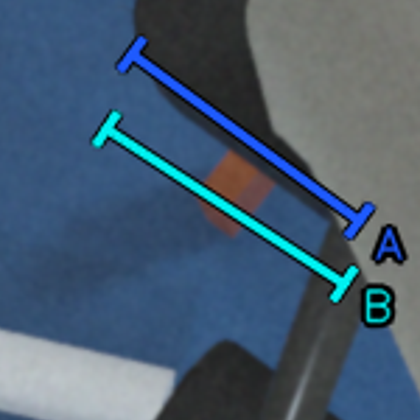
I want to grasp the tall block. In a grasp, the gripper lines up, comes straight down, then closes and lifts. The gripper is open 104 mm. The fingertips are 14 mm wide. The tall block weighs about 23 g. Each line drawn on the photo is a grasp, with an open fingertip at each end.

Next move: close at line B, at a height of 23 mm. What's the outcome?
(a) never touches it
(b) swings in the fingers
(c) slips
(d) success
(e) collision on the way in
d
